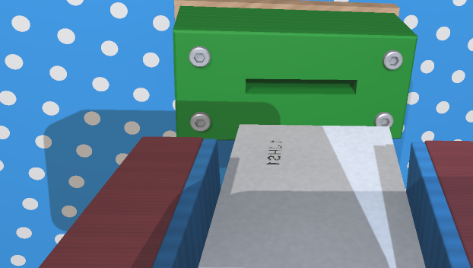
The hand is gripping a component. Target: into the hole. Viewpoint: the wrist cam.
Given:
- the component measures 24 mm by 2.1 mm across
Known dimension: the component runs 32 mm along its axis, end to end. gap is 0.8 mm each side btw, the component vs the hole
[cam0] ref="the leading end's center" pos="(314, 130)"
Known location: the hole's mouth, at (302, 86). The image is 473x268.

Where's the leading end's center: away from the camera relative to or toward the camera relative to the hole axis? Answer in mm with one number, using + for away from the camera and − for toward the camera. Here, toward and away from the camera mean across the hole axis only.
-8
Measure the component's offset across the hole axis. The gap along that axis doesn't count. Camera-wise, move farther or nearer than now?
Farther
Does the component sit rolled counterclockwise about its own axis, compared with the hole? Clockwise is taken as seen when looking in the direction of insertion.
Yes
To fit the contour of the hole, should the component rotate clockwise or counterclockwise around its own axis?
Clockwise
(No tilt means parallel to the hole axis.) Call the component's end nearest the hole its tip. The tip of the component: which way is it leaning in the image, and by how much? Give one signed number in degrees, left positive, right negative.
-9°
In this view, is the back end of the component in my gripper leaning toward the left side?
Yes
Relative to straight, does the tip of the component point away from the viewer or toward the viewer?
away
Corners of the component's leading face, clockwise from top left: (239, 123), (388, 125), (388, 137), (240, 135)
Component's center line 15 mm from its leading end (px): (313, 184)
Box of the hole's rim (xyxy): [245, 78, 357, 94]
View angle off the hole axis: 25°
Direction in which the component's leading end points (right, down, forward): [0.00, -0.41, 0.91]
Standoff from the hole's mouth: 34 mm
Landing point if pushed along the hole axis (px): (290, 55)
